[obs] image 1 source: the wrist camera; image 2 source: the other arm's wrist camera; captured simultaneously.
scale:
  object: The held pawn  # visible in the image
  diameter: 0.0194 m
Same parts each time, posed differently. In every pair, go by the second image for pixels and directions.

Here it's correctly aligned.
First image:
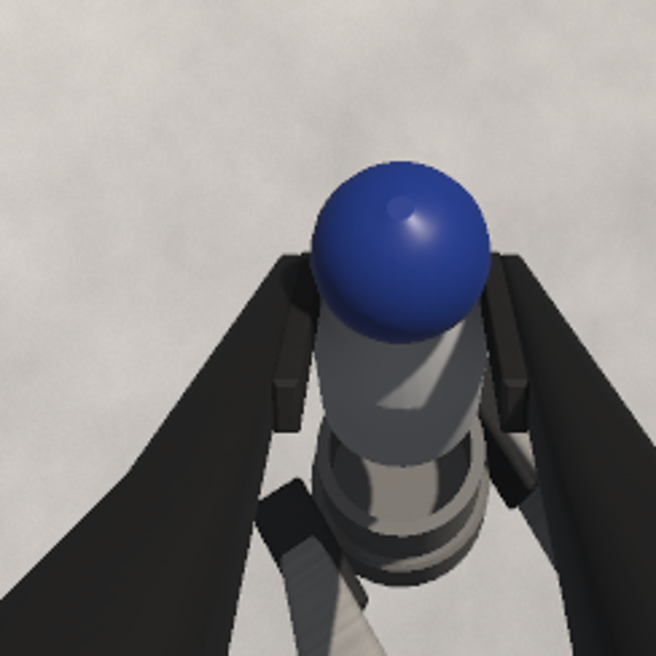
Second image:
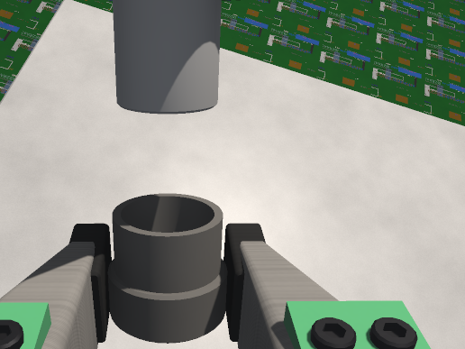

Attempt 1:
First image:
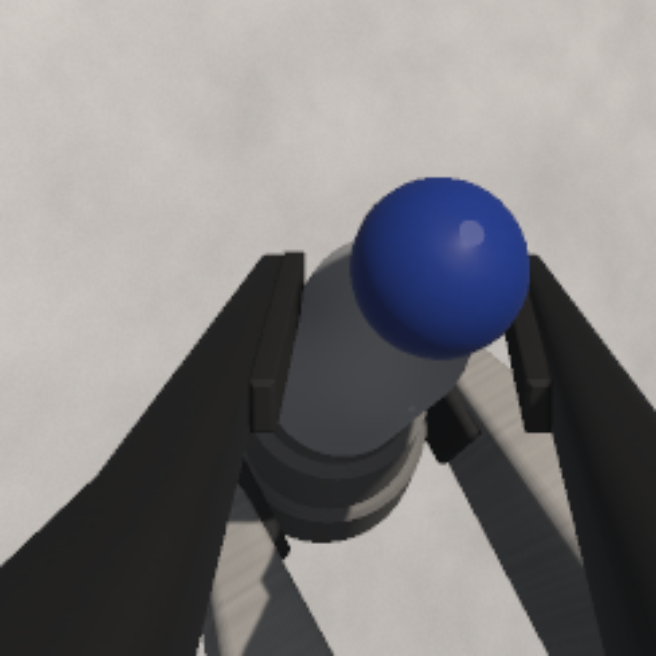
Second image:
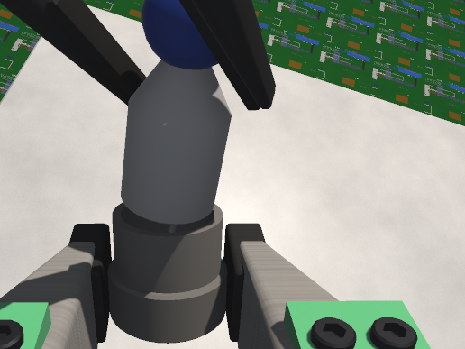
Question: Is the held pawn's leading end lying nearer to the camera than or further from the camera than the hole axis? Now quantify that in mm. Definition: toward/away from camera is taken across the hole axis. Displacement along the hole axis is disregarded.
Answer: 0 mm

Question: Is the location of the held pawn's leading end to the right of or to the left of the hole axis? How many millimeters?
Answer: 0 mm

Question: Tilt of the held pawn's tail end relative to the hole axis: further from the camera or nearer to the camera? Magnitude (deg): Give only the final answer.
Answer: Nearer, 9 degrees

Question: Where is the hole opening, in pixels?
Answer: x=167, y=212
